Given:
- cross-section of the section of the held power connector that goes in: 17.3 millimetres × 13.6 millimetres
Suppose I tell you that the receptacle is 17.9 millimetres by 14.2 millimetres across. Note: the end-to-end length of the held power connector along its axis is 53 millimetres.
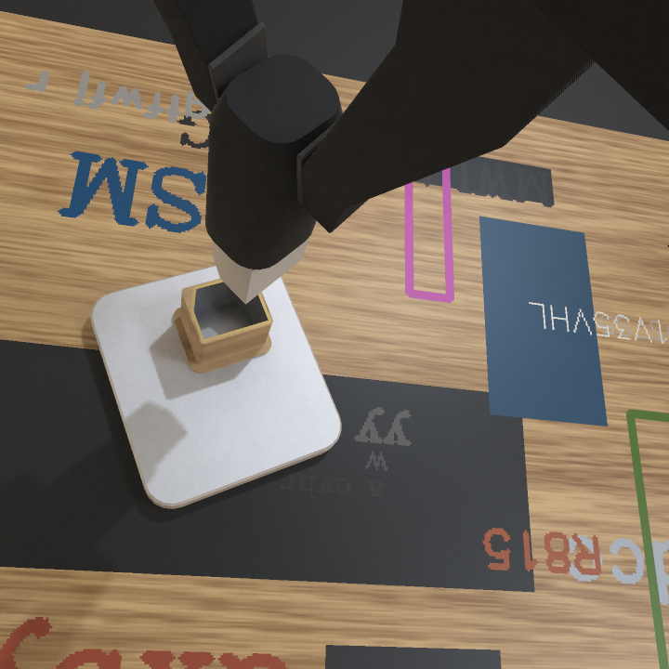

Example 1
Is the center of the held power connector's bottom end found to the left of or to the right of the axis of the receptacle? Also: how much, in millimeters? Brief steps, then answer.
Bottom at [253, 261], receptacle at [227, 306]
Gap along the axis ≈ 32.2 mm
Pushed straight in, it lands at [239, 316]
Its miss has a component of 13.9 px to the right
Scale that way ≈ 3.79 px/mm
Offset = 13.9 / 3.79 = 3.7 mm
Answer: right, 3.7 mm

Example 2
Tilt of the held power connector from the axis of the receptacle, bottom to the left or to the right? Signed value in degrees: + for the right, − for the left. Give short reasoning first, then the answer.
Bottom at [253, 261]
50 mm back along its center line: [281, 109]
If it were straight, that would be at [289, 113]
The difference has a component of 9.2 px to the left
At about 6.44 px/mm, that's 9.2 / 6.44 = 1.4 mm
Its top leans asin(1.4 / 50) = 2° that way, so its bottom points to the right
Answer: 2

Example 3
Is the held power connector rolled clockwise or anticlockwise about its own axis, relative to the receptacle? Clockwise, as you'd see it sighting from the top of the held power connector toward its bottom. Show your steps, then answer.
Across its bottom, its midline runs from [232, 240] to [274, 282]
Matched to the receptacle, that would run from [242, 235] to [264, 287]
So it's rolled about 22° anticlockwise
Answer: anticlockwise

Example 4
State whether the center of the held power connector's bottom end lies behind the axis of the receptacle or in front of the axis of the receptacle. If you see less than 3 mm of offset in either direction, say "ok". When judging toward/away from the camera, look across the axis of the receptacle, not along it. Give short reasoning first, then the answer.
Bottom at [253, 261], receptacle at [227, 306]
Gap along the axis ≈ 32.2 mm
Pushed straight in, it lands at [239, 316]
Its miss has a component of 7.8 px toward the viewer
Scale that way ≈ 3.43 px/mm
Offset = 7.8 / 3.43 = 2.3 mm
Answer: ok
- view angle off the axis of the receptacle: 24 degrees
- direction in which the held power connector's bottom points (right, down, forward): [-0.20, 0.38, 0.90]
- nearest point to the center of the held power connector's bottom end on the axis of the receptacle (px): [239, 248]
